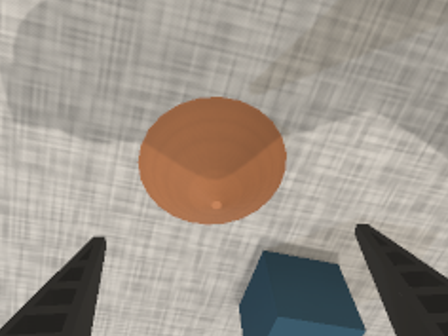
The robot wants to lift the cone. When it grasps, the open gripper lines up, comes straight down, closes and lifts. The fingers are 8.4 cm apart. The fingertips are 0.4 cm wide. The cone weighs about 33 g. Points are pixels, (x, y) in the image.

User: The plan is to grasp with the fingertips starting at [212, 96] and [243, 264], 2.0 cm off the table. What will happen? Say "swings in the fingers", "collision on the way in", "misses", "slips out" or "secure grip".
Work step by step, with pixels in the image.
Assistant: Way in: clear.
The fingers overlap it by 0.8 cm from their tips.
They meet a corner or a slope.
That's too steep for friction to hold.
Answer: slips out
